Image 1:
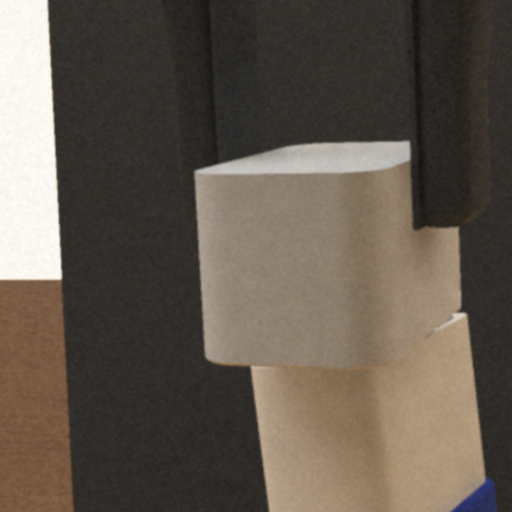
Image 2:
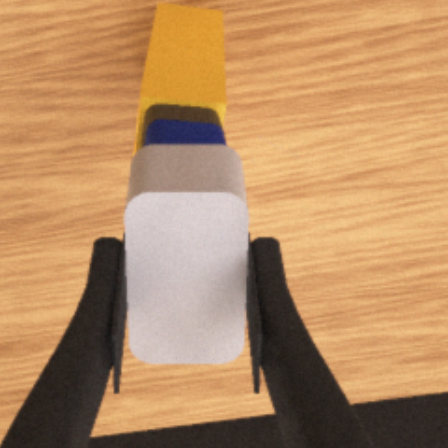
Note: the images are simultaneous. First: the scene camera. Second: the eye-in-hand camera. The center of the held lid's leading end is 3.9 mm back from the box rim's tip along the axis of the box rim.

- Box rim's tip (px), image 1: (364, 338)
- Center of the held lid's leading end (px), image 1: (340, 331)
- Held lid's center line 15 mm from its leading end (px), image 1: (335, 215)
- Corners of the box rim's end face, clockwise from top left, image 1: (243, 368), (356, 316), (472, 312), (372, 366)
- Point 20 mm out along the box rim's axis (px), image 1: (346, 196)
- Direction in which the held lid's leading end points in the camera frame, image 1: [0.05, 0.99, 0.14]
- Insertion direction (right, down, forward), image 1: [0.12, 0.99, 0.10]
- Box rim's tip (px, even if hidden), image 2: (193, 273)
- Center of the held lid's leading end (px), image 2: (186, 227)
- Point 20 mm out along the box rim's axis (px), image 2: (202, 323)
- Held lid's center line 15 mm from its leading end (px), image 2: (186, 262)
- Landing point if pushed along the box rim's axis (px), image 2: (185, 218)
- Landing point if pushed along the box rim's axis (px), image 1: (344, 361)
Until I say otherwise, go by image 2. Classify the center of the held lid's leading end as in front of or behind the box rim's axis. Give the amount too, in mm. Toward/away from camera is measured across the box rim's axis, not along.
15 mm in front
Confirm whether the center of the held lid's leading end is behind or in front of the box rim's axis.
In front
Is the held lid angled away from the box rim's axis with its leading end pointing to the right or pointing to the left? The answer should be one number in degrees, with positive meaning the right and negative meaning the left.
4.7
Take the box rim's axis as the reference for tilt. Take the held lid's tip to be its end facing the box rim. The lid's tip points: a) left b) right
b
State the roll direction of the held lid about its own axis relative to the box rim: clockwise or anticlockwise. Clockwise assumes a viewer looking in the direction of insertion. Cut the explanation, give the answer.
Anticlockwise
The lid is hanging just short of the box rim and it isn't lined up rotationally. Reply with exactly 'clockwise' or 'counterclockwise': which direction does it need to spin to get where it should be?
clockwise
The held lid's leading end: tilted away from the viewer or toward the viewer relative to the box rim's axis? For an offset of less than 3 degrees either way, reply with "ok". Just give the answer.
ok
